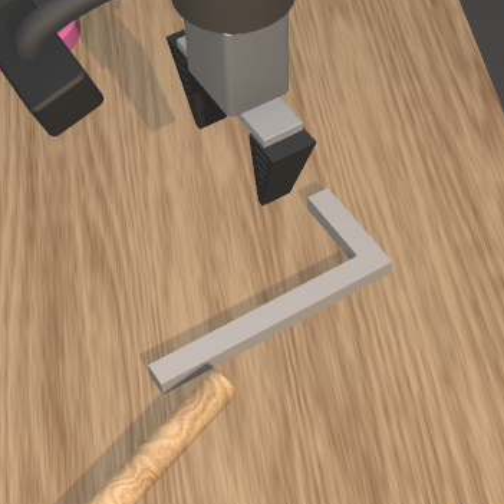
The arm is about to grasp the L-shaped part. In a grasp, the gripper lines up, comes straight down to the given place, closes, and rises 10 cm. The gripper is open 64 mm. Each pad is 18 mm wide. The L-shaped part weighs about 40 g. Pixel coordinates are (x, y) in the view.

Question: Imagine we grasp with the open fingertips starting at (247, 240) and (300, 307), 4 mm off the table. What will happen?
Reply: A finger hits the L-shaped part on the way in.
